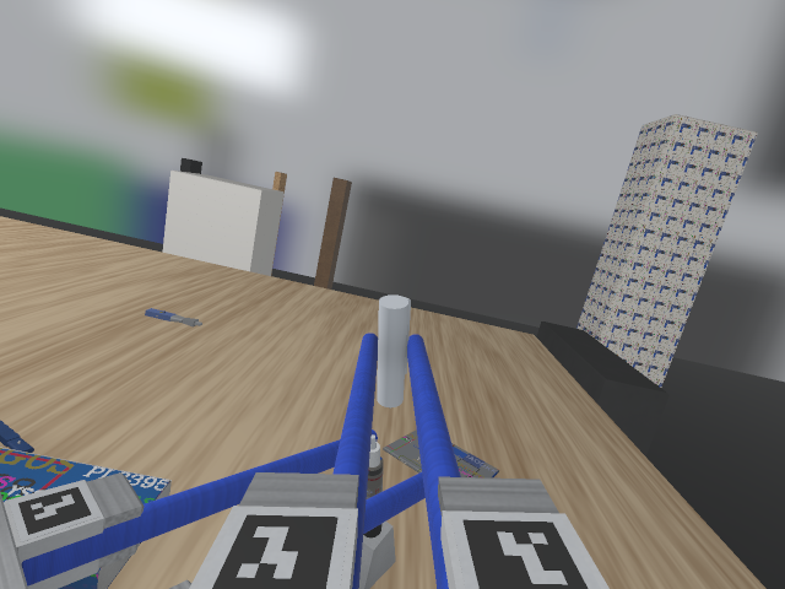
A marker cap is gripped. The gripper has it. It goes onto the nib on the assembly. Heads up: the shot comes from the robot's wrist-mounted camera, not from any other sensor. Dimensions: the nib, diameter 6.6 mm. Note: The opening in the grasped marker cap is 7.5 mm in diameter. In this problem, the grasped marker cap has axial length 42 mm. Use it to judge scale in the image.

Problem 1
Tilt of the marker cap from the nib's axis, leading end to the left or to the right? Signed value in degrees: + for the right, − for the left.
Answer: 0

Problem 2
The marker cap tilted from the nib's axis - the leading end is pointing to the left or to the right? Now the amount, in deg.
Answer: 0°

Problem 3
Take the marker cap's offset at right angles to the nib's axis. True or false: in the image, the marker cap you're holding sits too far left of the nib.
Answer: False

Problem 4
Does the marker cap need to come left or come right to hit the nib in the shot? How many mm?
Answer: Left, 6.3 mm

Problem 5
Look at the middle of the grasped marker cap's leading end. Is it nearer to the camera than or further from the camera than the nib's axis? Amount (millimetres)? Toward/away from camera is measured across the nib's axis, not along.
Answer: further, 0.2 mm

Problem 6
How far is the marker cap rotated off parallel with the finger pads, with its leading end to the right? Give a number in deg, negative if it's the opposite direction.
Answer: 0

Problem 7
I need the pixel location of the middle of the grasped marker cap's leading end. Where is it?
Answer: [390, 399]

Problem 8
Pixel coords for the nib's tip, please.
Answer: [372, 436]

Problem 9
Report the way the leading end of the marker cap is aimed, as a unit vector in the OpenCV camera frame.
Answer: [-0.03, 0.89, 0.45]

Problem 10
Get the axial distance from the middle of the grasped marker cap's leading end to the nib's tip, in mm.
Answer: 19.0 mm

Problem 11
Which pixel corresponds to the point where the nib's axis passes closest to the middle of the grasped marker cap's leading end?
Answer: [373, 399]

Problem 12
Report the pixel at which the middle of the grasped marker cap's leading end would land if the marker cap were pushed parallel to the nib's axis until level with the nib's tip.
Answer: [388, 436]

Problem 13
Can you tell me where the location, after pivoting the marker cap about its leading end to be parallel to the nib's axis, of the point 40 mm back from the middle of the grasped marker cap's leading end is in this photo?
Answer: [393, 306]

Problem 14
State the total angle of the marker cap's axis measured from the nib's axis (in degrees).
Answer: 0°
